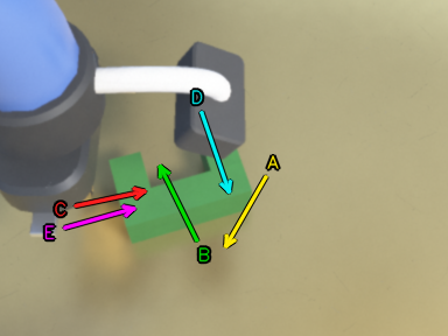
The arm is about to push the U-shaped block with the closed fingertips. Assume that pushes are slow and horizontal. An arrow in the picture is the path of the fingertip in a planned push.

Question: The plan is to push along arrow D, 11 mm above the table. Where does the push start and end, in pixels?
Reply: From (201, 112) to (228, 191)

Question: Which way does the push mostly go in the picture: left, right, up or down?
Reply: down

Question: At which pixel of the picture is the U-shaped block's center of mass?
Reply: (182, 190)

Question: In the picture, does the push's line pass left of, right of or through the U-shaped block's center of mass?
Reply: Right of it

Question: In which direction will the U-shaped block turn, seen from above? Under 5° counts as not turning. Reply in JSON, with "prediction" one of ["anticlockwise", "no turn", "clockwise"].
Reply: {"prediction": "clockwise"}
